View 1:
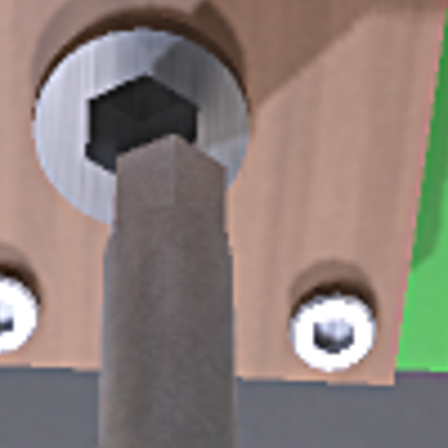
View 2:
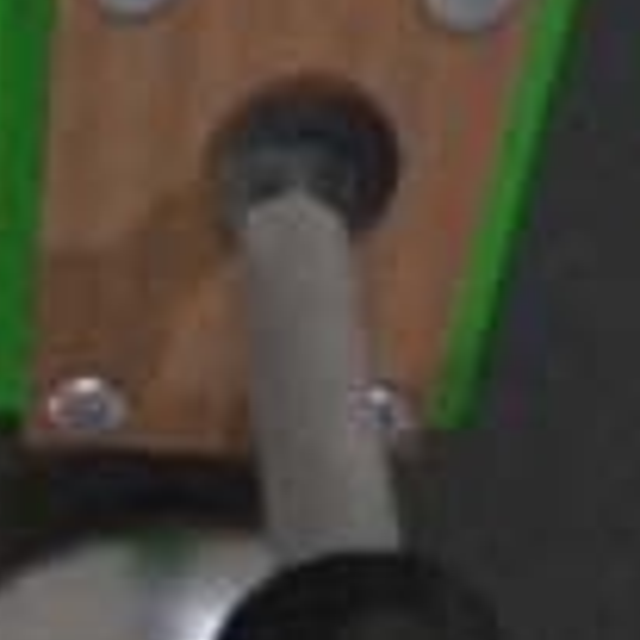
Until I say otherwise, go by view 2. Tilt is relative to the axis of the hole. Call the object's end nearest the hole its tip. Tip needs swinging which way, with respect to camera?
Toward the camera.
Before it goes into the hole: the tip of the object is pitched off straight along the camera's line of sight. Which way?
Away from the lens
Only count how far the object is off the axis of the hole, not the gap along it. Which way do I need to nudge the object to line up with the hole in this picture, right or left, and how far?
Right, 1.9 mm
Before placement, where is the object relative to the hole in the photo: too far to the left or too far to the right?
It's too far to the left.
